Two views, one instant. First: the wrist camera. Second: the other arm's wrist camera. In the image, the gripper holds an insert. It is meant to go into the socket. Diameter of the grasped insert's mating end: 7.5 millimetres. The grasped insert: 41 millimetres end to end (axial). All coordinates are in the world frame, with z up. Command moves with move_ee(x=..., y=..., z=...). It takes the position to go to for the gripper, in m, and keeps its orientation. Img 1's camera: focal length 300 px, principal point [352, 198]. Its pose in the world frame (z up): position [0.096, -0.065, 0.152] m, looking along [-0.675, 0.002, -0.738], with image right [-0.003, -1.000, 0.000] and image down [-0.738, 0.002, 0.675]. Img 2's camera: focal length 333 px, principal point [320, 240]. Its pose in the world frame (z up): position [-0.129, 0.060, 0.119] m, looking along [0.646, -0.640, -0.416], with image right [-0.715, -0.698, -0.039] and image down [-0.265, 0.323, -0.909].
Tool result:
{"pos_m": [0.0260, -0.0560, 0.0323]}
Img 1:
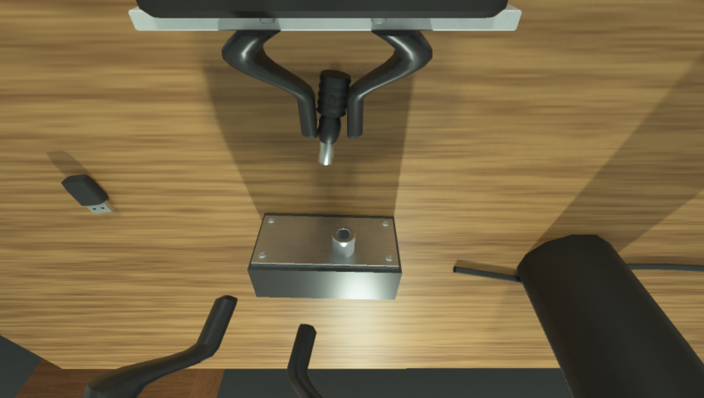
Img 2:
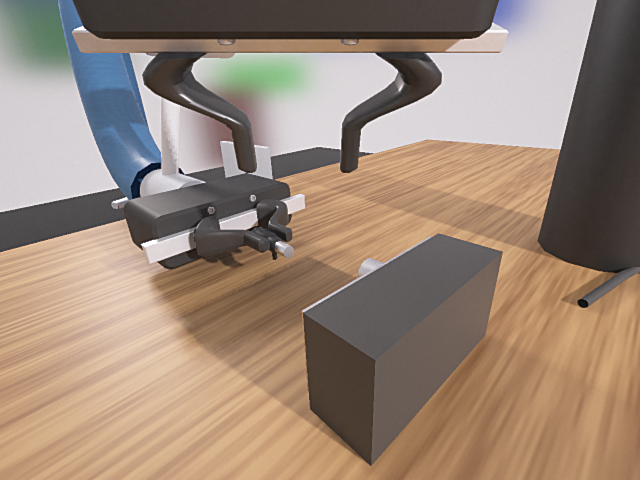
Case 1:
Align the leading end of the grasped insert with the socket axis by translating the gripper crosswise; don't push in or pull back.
move_ee(x=0.0256, y=-0.0660, z=0.0351)
